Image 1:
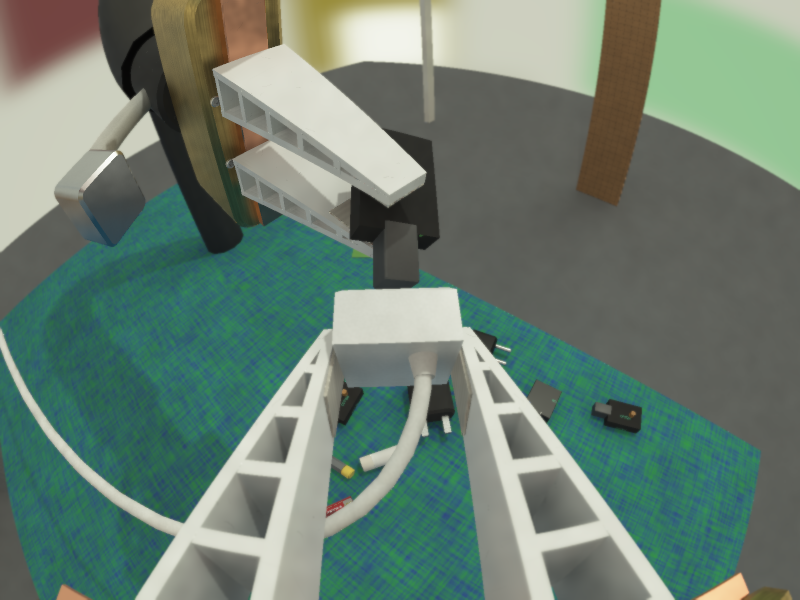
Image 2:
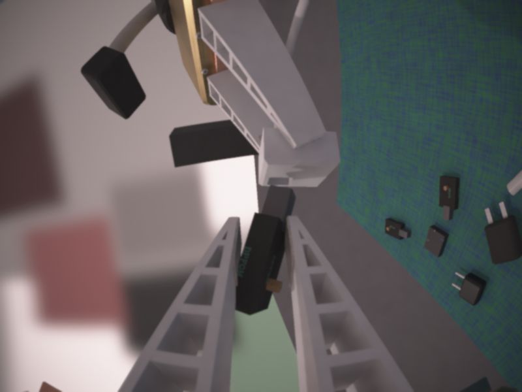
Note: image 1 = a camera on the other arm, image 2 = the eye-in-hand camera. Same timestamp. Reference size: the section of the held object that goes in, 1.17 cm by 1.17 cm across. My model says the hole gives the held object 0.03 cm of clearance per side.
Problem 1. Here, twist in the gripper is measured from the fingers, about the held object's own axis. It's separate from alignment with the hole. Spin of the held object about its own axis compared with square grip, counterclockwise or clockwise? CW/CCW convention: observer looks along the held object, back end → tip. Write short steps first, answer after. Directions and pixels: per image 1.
Across its tip, its midline runs from [379, 284] to [412, 287]
Square in the fingers, that would run from [378, 285] to [413, 285]
So it's rolled about 17° counterclockwise
Final answer: Counterclockwise

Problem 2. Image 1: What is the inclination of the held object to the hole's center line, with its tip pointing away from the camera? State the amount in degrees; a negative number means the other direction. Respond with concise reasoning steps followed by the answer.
Tip at [395, 285]
20 mm back along its center line: [394, 228]
If it were straight, that would be at [393, 238]
The difference has a component of 11.6 px toward the camera
At about 1.98 px/mm, that's 11.6 / 1.98 = 5.9 mm
Its back end leans asin(5.9 / 20) = 17° that way, so its tip points away from the camera
Final answer: 17

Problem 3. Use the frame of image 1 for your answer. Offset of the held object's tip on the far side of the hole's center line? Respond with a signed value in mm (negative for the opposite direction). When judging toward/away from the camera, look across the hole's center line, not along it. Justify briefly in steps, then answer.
Image 1: tip at [395, 285], hole at [418, 303]
Image 2: tip at [283, 190], hole at [279, 181]
Let g be the gap along the axis, d the offset away from image 1's camera, and s the offset to the right in image 1
s ≈ -6.7 mm
In image 1 it looks 6.2 mm out along the axis: 0.86 g - 0.52 d - 0.02 s = 6.2
In image 2 it looks 1.7 mm across the axis (right is positive): 0.97 d - 0.22 s = 1.7
Solving: g = 7.2 mm, d = 0.2 mm
Final answer: 0.2

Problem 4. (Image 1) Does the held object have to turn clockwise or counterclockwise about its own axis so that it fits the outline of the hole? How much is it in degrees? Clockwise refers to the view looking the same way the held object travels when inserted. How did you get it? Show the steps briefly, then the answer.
Across its tip, its midline runs from [379, 284] to [412, 287]
Matched to the hole, that would run from [378, 286] to [413, 285]
So it's rolled about 22° counterclockwise
Final answer: Clockwise, 22°
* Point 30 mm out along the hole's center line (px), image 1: [412, 230]
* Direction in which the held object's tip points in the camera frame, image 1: [0.03, 0.97, -0.26]
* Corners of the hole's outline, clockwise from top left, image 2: [269, 177], [293, 177], [288, 185], [266, 184]
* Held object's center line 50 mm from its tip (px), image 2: [253, 292]
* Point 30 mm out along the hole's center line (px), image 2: [281, 239]
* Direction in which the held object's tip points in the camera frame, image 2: [0.28, -0.92, 0.27]
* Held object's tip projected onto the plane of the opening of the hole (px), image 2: [282, 177]
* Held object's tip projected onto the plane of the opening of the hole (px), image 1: [396, 305]
